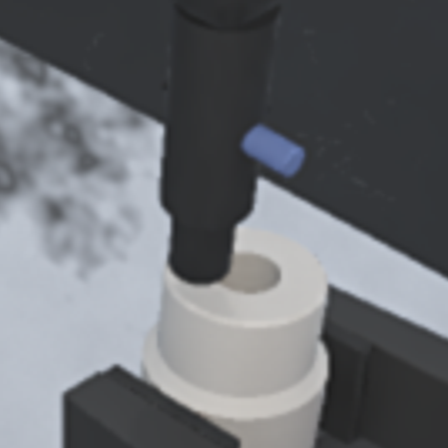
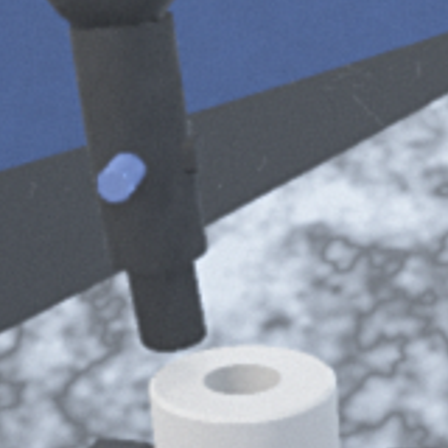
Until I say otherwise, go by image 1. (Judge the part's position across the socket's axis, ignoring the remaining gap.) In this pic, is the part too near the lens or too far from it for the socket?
Too near
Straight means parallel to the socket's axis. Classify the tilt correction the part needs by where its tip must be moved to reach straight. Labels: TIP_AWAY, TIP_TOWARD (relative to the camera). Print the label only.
TIP_TOWARD
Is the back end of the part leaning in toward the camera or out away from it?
toward
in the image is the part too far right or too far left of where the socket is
too far left
